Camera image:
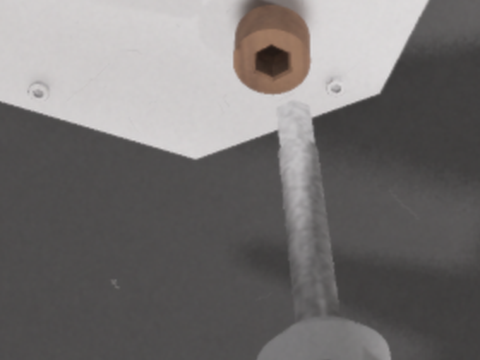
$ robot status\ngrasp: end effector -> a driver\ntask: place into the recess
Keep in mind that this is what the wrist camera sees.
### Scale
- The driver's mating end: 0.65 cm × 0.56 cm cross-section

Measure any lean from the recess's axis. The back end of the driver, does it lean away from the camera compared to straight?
Yes

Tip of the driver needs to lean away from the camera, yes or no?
Yes

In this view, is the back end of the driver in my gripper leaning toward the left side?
No

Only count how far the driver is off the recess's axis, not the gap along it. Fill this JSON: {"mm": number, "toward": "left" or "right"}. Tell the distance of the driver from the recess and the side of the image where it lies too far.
{"mm": 4.0, "toward": "right"}
